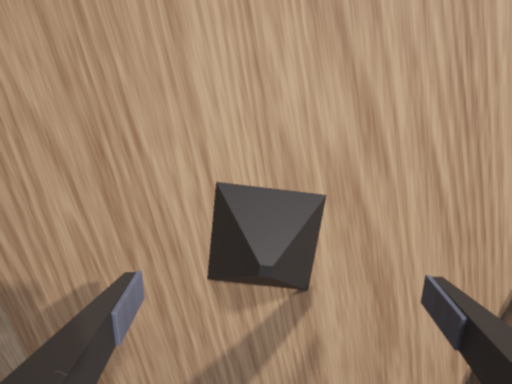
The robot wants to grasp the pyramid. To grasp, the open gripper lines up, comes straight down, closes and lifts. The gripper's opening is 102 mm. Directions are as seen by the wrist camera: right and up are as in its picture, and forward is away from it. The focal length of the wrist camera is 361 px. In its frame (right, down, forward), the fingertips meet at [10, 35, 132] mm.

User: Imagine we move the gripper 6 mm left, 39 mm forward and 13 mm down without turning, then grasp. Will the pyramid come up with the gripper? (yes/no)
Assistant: no

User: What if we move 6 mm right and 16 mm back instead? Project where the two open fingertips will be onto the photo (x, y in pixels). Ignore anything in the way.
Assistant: [147, 295] and [464, 300]

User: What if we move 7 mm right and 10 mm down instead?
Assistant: [163, 312] and [442, 316]
